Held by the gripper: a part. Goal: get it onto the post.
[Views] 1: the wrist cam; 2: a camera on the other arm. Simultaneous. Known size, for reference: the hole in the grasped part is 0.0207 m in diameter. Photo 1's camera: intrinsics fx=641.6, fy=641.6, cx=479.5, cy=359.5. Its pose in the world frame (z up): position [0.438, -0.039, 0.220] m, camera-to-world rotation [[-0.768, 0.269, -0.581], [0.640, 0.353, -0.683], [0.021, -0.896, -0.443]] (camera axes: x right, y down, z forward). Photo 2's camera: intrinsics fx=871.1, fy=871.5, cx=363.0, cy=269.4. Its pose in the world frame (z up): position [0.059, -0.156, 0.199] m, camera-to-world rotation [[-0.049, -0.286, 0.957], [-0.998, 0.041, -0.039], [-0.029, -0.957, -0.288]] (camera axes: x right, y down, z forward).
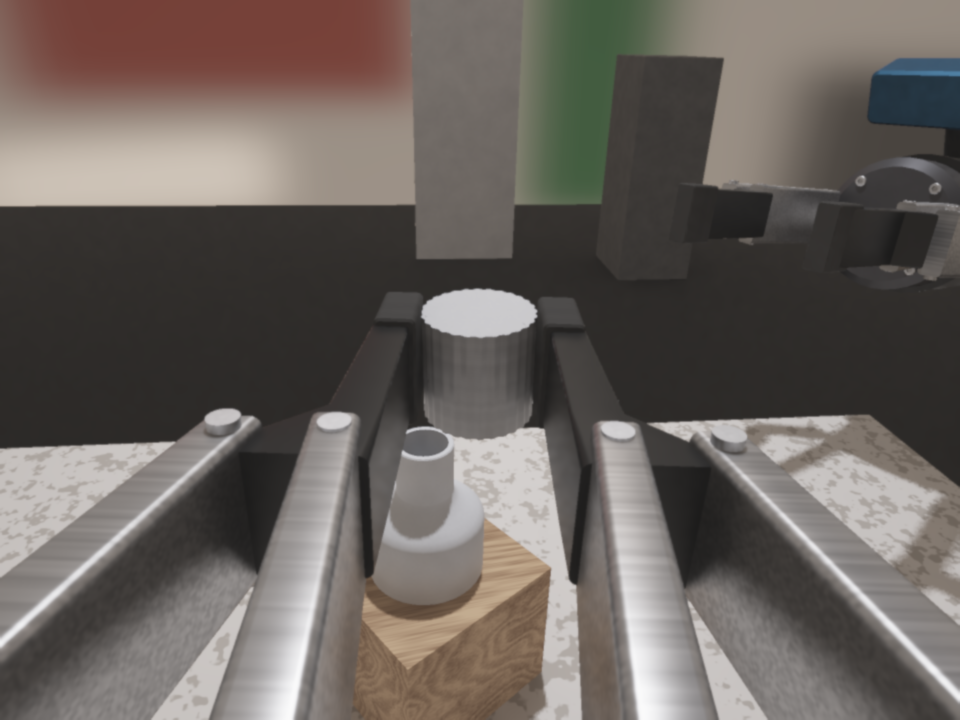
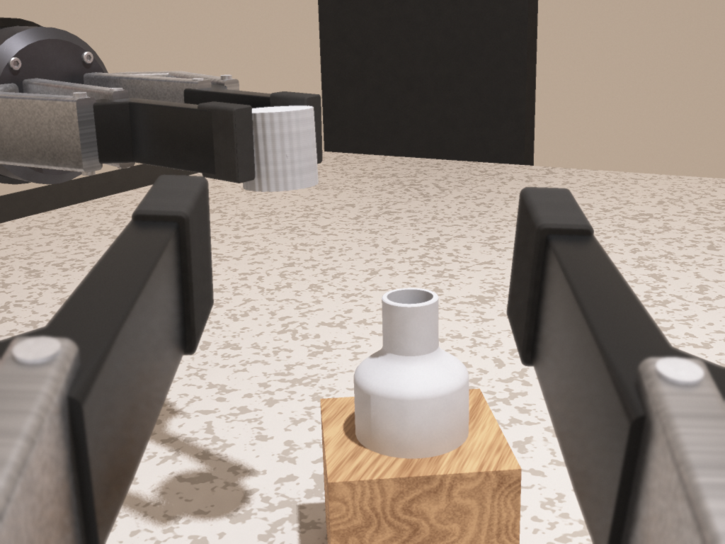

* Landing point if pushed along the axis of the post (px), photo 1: (475, 530)
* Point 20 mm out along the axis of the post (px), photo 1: (423, 388)
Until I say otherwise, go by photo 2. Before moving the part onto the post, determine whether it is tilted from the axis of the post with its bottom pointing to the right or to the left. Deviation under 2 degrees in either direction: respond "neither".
neither
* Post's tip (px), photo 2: (410, 296)
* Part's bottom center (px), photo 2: (280, 185)
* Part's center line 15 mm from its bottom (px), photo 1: (478, 353)
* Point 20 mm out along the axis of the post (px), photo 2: (409, 239)
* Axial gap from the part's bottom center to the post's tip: 37.3 mm
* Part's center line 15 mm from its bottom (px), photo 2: (277, 140)
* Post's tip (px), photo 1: (424, 442)
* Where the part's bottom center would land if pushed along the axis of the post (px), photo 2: (286, 289)
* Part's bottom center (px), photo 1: (478, 408)
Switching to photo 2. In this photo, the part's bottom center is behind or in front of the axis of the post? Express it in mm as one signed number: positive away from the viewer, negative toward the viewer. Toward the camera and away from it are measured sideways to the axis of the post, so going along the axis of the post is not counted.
12.5
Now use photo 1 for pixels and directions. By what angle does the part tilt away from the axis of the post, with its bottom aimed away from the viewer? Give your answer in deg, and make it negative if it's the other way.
2
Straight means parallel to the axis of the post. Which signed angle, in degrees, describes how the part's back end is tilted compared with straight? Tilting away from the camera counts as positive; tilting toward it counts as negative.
-2°
